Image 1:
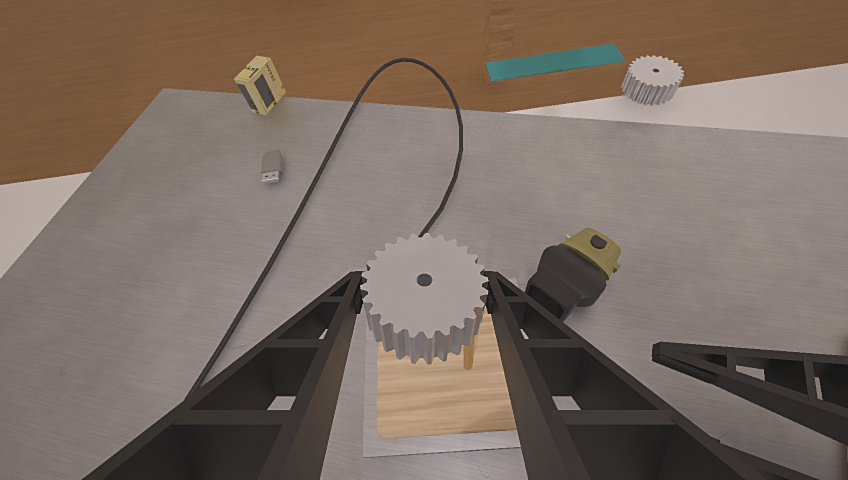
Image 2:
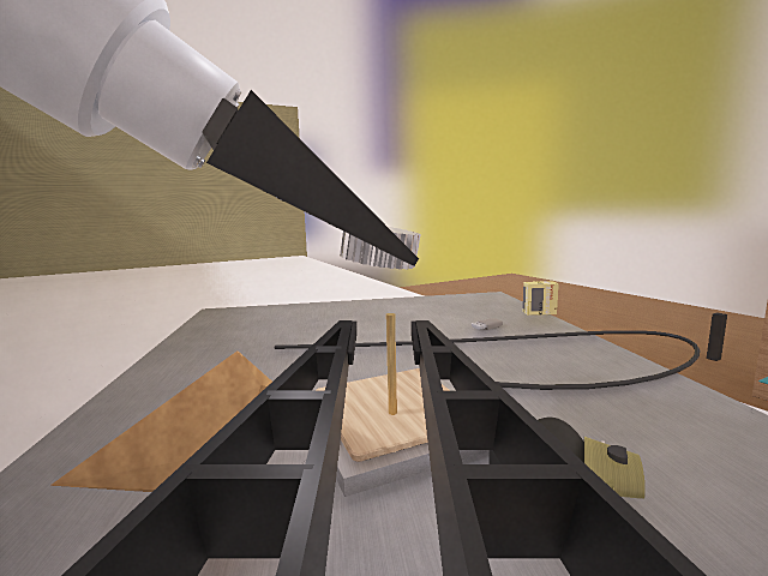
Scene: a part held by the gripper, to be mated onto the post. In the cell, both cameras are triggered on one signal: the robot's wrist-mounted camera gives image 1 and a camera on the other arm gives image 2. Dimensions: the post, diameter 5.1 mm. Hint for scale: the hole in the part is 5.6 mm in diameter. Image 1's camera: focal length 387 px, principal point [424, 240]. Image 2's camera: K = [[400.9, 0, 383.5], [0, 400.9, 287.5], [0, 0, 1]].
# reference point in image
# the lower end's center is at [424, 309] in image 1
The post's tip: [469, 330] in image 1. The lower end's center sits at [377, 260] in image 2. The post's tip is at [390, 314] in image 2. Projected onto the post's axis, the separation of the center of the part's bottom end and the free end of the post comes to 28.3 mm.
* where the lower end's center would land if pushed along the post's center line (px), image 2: [378, 307]
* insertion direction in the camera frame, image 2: [0.03, 0.98, 0.19]
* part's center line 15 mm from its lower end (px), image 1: [424, 286]
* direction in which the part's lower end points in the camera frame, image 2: [-0.16, 0.96, 0.21]
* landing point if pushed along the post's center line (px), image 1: [429, 333]
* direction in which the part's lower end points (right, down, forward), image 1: [0.00, 0.66, 0.75]
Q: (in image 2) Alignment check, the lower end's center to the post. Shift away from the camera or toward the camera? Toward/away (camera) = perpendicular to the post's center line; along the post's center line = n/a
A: toward
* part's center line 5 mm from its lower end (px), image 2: [378, 252]
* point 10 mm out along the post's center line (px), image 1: [469, 322]
